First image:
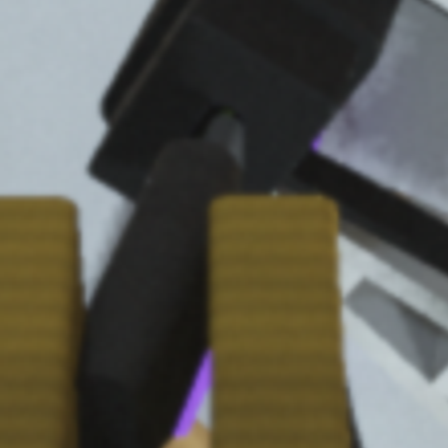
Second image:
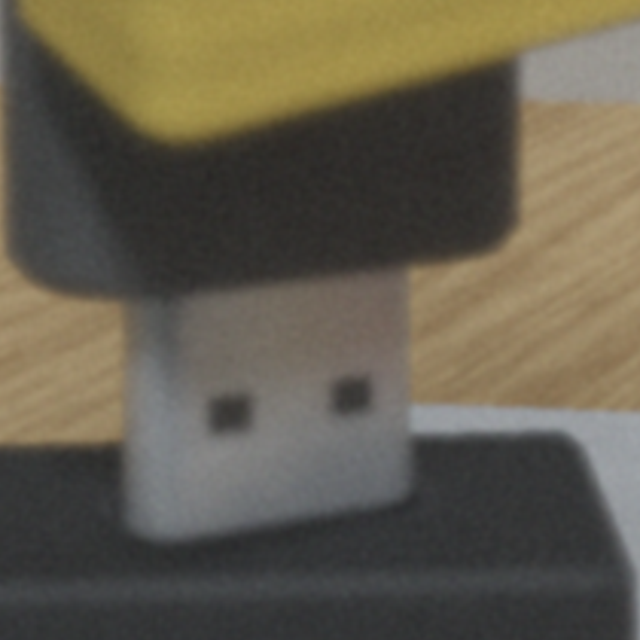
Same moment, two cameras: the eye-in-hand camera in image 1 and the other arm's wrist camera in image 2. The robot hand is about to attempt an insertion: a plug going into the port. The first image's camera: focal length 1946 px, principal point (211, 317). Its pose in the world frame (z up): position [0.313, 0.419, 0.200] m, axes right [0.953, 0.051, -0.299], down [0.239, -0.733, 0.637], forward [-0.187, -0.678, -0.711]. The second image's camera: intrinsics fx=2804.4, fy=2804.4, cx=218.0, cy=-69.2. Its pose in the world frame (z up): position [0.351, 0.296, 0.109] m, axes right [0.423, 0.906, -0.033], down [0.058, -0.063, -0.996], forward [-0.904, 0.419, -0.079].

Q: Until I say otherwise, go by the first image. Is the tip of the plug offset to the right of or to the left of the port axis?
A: Right
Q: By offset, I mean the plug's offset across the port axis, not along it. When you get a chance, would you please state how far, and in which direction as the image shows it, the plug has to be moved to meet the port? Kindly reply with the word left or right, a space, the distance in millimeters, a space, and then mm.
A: left 2 mm
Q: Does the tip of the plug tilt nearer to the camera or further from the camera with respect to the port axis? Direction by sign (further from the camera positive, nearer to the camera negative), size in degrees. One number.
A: 1
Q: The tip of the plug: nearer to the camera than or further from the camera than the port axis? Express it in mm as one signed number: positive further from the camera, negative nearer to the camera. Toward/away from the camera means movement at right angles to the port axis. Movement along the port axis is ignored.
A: 0
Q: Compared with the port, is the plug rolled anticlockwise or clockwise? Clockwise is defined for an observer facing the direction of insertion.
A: Anticlockwise
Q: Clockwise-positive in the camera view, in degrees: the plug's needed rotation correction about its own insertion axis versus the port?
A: 27°
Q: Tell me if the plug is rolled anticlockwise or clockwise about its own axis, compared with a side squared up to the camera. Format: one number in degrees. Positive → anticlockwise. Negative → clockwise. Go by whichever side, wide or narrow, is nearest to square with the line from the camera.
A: 17
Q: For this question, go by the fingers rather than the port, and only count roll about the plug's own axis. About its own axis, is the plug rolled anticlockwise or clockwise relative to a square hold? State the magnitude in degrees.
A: Clockwise, 1°
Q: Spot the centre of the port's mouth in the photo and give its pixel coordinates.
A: (206, 144)
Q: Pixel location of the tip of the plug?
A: (226, 158)
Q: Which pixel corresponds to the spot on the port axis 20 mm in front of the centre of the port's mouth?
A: (125, 317)
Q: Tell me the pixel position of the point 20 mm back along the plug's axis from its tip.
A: (150, 329)
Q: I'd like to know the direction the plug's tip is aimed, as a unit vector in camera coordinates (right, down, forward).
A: [0.26, -0.64, 0.72]
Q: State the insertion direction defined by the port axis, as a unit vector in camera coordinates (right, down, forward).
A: [0.27, -0.65, 0.71]
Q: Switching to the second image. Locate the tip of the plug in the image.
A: (270, 514)
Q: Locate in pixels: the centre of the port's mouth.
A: (267, 501)
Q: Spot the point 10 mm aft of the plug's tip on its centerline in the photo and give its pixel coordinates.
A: (267, 147)
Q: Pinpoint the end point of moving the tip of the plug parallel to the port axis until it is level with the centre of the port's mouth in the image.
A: (270, 522)
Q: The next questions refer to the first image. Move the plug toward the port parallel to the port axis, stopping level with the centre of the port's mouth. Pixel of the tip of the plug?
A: (227, 156)
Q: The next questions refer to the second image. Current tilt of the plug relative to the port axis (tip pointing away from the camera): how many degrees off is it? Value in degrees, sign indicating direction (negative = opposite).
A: 0
